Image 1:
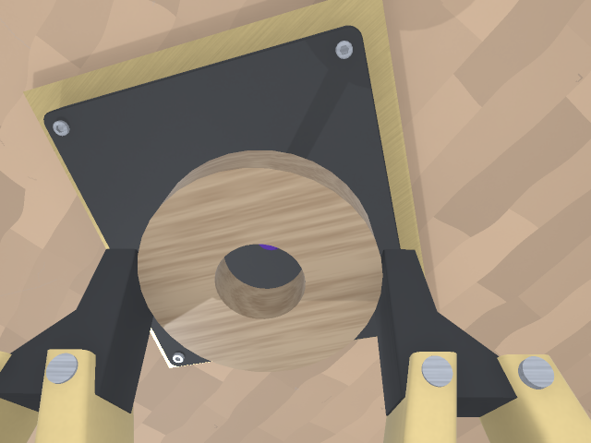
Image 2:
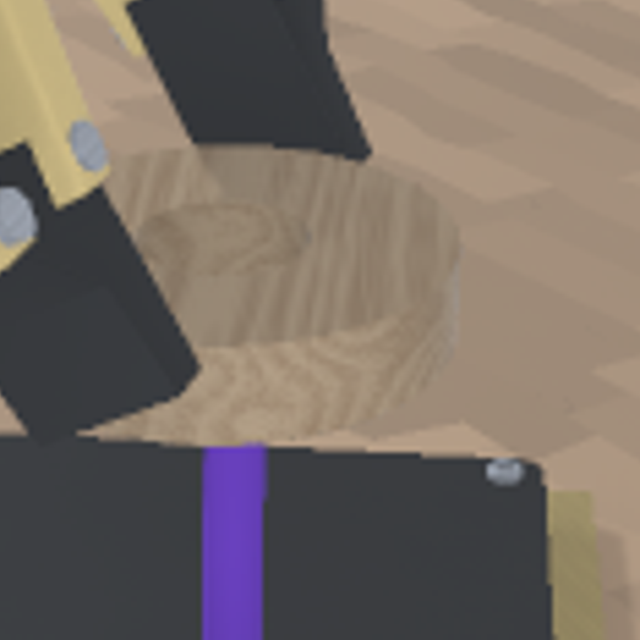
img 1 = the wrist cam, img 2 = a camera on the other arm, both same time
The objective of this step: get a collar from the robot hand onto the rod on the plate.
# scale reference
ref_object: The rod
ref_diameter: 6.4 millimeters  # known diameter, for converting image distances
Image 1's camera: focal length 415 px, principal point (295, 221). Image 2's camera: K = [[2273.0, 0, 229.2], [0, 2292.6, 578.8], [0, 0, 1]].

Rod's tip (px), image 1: (269, 239)
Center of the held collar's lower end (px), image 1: (264, 255)
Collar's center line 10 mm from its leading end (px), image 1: (260, 282)
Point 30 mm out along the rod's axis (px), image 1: (246, 329)
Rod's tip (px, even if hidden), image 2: (235, 377)
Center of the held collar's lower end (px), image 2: (223, 332)
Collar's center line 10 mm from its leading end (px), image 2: (222, 241)
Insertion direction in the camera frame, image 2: [-0.01, 0.87, 0.50]
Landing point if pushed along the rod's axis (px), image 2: (223, 373)
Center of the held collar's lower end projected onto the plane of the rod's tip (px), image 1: (267, 244)
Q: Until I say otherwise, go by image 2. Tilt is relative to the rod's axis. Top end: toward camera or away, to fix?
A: away
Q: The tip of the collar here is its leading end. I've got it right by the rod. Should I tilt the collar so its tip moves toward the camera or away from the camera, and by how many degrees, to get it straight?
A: Tip toward the camera, 3°
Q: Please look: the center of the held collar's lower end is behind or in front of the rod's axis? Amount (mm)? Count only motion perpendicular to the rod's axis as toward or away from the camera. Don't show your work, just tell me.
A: Behind, 1.1 mm
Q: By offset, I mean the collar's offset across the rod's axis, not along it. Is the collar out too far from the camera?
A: Yes
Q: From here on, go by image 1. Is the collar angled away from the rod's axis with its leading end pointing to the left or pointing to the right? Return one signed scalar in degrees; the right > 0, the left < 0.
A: -3
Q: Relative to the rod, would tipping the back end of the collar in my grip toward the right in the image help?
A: No
